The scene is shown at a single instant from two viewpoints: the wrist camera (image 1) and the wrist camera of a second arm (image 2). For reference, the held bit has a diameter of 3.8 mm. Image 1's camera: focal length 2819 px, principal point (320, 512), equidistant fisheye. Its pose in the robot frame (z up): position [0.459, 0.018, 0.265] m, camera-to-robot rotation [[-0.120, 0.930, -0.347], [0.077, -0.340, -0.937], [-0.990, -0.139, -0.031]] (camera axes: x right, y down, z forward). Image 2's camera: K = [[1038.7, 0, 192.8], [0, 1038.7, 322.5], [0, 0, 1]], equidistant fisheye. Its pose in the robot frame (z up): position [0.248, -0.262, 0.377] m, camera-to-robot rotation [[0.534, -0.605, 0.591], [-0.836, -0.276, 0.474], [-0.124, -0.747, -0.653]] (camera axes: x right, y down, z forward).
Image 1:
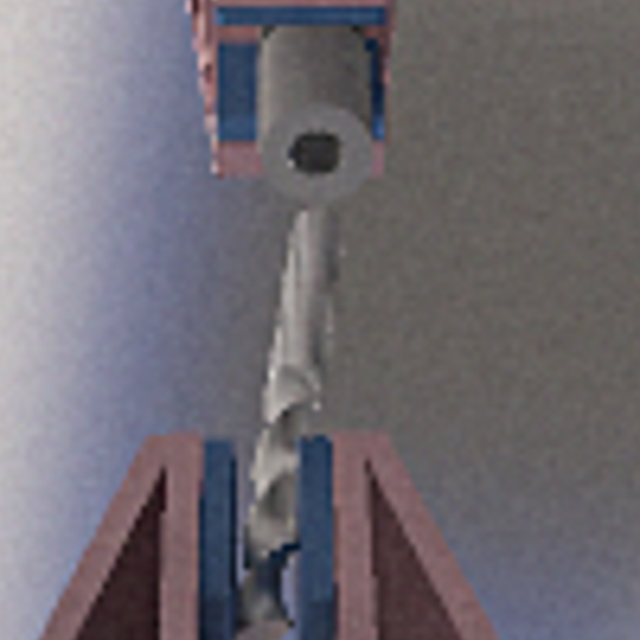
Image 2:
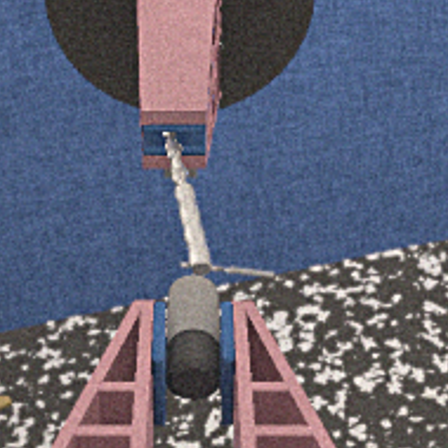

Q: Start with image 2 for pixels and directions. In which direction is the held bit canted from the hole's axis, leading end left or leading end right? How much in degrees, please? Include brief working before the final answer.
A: Leading end at (202, 268)
30 mm back along its center line: (181, 179)
If it were straight, that would be at (201, 188)
The difference has a component of 19.6 px left
At about 4.87 px/mm, that's 19.6 / 4.87 = 4.0 mm
Its back end leans asin(4.0 / 30) = 8° that way, so its leading end points right
Answer: right, 8°
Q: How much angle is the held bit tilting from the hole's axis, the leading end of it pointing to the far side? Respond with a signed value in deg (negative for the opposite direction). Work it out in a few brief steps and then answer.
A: Leading end at (202, 268)
30 mm back along its center line: (181, 179)
If it were straight, that would be at (201, 188)
The difference has a component of 10.2 px to the near side
At about 4.25 px/mm, that's 10.2 / 4.25 = 2.4 mm
Its back end leans asin(2.4 / 30) = 5° that way, so its leading end points to the far side
Answer: 5
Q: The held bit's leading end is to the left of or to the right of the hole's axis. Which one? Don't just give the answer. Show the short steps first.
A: Leading end at (202, 268), hole at (193, 295)
Gap along the axis ≈ 8.4 mm
Pushed straight in, it lands at (202, 295)
Its miss has a component of 9.3 px right
Scale that way ≈ 5.71 px/mm
Offset = 9.3 / 5.71 = 1.6 mm
Answer: right
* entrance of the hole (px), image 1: (317, 153)
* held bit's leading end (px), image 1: (319, 228)
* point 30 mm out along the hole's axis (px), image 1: (325, 373)
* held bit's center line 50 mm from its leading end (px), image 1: (269, 567)
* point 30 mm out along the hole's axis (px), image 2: (193, 209)
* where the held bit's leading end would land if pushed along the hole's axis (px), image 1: (317, 172)
